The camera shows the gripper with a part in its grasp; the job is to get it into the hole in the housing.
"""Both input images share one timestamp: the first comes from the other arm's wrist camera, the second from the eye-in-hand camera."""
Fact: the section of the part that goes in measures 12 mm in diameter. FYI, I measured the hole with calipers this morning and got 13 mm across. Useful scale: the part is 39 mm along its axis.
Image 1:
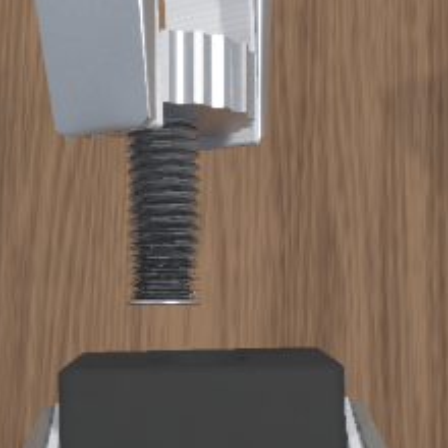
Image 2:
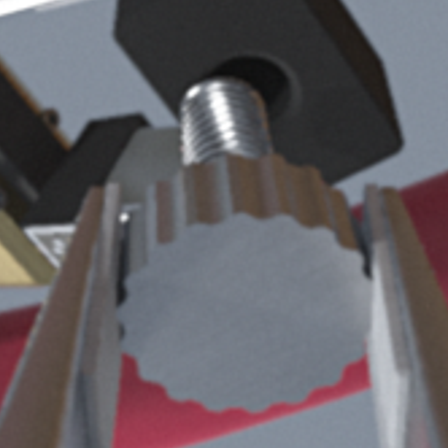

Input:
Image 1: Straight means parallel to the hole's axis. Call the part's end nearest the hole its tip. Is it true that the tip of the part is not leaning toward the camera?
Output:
No
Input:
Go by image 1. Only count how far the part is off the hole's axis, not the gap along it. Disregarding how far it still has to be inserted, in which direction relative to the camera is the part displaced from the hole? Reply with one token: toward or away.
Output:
toward
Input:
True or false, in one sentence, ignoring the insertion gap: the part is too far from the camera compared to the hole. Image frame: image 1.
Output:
False, it is not too far from the camera.
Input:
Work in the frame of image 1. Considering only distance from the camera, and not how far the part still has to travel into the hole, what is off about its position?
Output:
It is too close to the camera
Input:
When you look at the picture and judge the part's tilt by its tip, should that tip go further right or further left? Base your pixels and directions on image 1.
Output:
The tip should go further right.
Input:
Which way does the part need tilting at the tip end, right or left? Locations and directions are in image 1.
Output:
Right
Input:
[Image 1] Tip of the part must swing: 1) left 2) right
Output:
2
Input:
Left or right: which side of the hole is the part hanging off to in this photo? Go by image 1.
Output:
left
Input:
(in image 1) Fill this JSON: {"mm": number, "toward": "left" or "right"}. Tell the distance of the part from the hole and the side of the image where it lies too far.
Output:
{"mm": 5, "toward": "left"}
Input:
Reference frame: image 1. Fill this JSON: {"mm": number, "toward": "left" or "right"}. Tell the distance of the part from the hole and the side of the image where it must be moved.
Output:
{"mm": 5, "toward": "right"}
